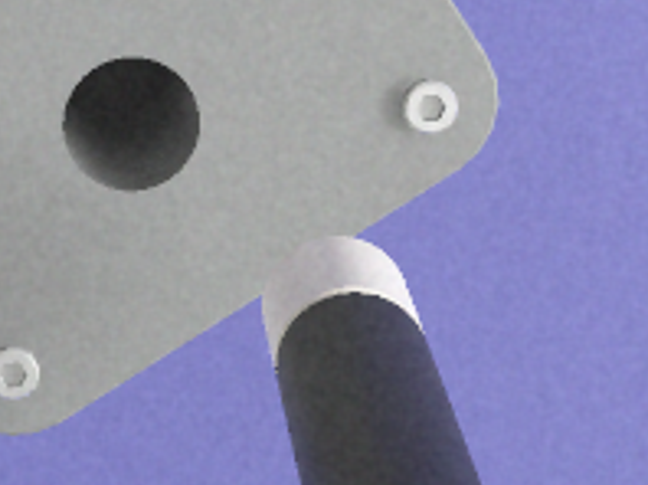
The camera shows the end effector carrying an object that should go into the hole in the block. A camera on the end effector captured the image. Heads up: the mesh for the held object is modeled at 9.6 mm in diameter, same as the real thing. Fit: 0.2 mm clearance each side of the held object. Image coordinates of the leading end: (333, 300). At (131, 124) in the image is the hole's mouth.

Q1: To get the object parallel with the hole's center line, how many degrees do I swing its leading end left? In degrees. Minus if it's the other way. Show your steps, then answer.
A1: Leading end at (333, 300)
30 mm back along its center line: (386, 475)
If it were straight, that would be at (406, 447)
The difference has a component of 18.7 px left
At about 17.83 px/mm, that's 18.7 / 17.83 = 1.0 mm
Its back end leans asin(1.0 / 30) = 2° that way, so its leading end points right
Final answer: 2

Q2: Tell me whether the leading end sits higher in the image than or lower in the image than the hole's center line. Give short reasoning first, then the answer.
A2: Leading end at (333, 300), hole at (131, 124)
Gap along the axis ≈ 22.0 mm
Pushed straight in, it lands at (292, 218)
Its miss has a component of 93.9 px down in the image
Scale that way ≈ 13.25 px/mm
Offset = 93.9 / 13.25 = 7.1 mm
Final answer: Lower

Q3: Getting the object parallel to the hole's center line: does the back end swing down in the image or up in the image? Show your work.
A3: Leading end at (333, 300)
30 mm back along its center line: (386, 475)
If it were straight, that would be at (406, 447)
The difference has a component of 28.9 px down in the image
At about 16.99 px/mm, that's 28.9 / 16.99 = 1.7 mm
Its back end leans asin(1.7 / 30) = 3° that way, so its leading end points up in the image
Final answer: Up
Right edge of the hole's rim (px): (199, 124)
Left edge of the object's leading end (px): (276, 299)
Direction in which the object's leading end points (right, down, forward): [0.04, -0.27, 0.96]
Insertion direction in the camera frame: [0.00, -0.22, 0.98]
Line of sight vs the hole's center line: 13°
